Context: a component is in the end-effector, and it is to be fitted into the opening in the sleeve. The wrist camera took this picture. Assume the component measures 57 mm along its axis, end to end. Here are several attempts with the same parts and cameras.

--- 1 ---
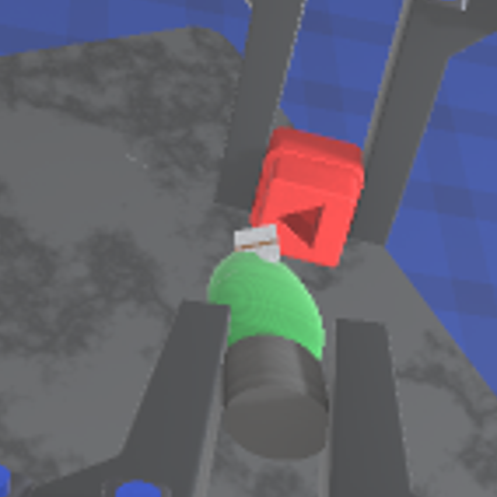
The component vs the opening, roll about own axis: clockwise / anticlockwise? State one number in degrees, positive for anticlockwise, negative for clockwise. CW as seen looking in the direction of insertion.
-5.5
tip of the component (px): (256, 238)

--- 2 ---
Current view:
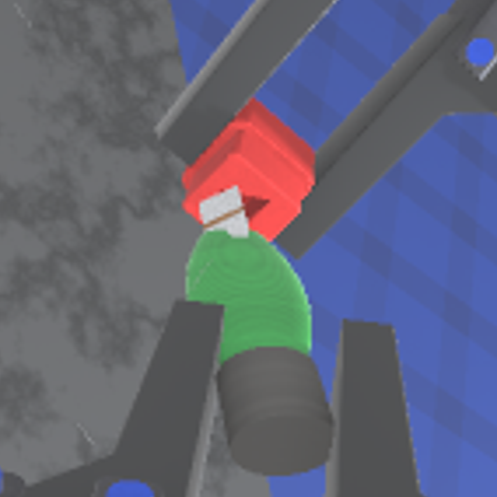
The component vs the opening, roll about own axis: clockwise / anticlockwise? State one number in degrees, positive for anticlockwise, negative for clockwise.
36.6
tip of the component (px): (222, 203)

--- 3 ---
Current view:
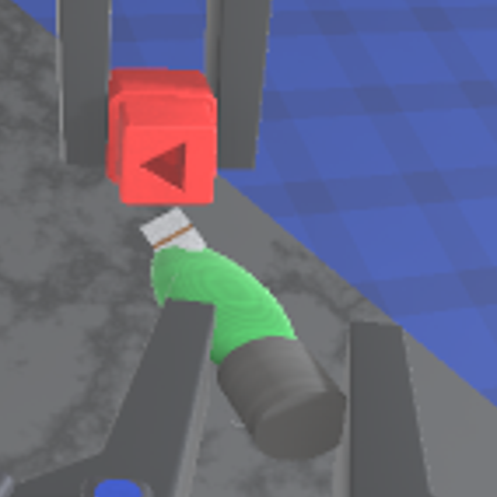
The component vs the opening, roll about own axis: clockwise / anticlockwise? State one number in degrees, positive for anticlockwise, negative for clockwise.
-3.2
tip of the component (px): (163, 226)

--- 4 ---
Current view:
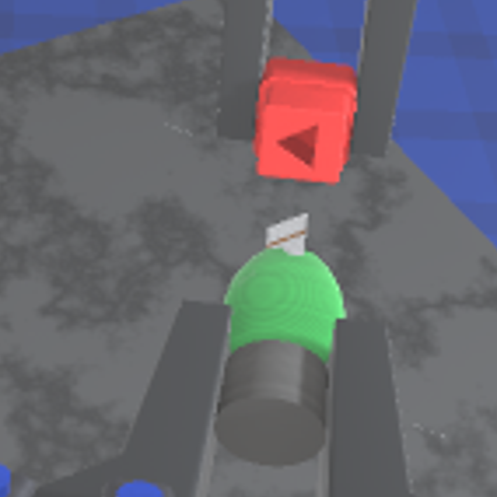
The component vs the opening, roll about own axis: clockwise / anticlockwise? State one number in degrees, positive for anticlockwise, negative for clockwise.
0.0
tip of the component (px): (293, 229)

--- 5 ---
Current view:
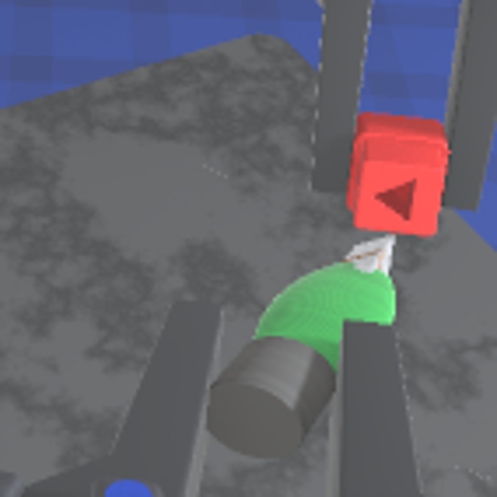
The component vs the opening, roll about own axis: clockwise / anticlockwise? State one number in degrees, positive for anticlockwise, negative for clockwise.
0.0
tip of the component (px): (380, 250)

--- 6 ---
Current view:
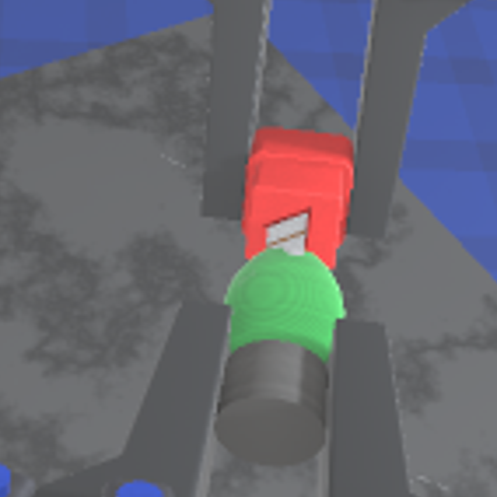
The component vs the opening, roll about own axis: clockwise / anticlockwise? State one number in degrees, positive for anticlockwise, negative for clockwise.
0.0
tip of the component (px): (293, 229)

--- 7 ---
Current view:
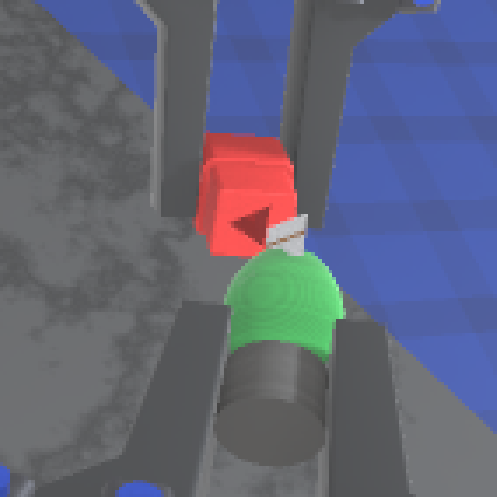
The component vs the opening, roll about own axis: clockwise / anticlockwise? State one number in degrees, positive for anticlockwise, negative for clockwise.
3.4
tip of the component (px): (293, 229)

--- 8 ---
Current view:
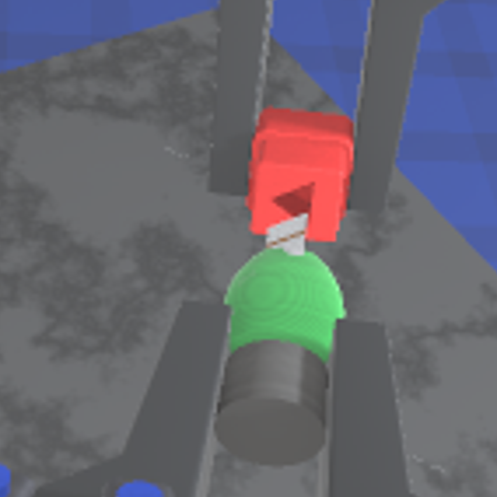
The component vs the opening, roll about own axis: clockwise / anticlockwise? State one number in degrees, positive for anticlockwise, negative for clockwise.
0.0
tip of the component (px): (293, 229)
